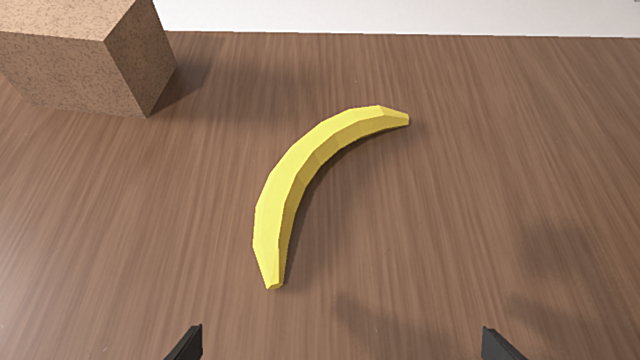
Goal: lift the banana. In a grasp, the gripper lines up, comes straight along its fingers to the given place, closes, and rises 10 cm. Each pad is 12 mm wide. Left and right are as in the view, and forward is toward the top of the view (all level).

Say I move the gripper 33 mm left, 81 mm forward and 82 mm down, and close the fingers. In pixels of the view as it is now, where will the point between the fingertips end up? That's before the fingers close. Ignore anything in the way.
(283, 234)

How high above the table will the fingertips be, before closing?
9 mm

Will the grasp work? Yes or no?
Yes
